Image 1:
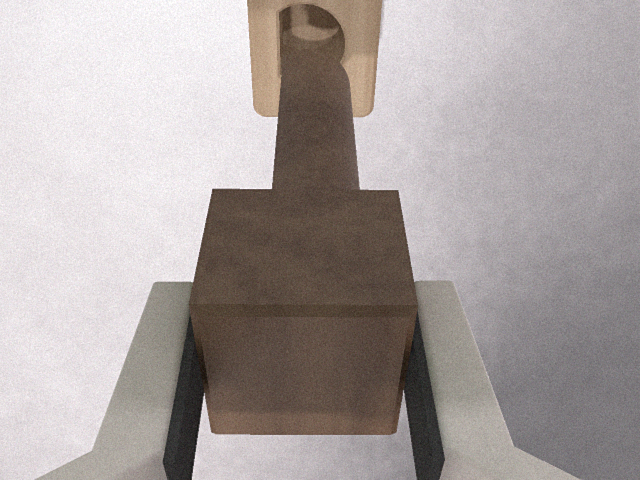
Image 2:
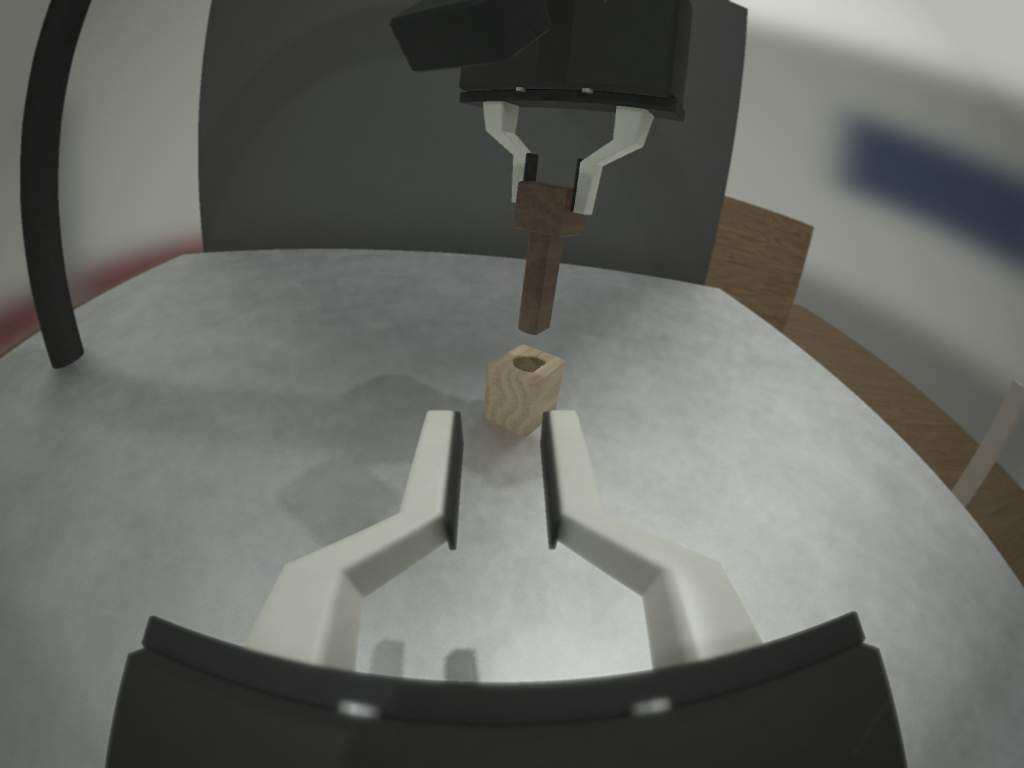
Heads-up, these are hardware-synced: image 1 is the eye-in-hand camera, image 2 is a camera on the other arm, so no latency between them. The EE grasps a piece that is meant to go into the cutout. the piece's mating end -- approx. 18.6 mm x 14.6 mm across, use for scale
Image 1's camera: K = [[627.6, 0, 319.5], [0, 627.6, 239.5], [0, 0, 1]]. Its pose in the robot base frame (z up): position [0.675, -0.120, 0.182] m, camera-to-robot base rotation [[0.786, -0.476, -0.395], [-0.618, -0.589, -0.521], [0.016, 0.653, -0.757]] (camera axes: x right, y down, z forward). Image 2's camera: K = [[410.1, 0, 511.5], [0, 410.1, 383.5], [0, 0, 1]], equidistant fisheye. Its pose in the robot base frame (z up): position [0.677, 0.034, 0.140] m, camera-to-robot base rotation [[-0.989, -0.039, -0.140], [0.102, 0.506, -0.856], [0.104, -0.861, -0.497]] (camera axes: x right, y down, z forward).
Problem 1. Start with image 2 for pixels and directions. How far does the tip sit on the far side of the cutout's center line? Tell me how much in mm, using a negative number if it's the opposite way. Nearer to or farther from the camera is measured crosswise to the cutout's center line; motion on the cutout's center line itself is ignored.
1.1
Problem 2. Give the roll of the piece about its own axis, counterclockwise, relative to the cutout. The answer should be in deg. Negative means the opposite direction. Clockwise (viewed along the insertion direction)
0
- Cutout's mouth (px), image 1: [304, 46]
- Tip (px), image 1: [307, 89]
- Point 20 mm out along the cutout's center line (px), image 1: [304, 84]
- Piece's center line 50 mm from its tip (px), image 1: [305, 237]
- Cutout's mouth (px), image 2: [530, 363]
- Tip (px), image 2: [534, 328]
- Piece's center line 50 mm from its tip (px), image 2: [547, 238]
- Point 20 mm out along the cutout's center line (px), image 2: [534, 330]
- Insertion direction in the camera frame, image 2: [-0.10, 0.86, 0.50]
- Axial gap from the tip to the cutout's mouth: 20.9 mm
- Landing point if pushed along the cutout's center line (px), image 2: [529, 362]
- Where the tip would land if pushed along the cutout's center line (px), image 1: [307, 49]
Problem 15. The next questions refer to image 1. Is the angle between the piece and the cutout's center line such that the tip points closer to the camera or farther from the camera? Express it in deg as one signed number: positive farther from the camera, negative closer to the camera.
0
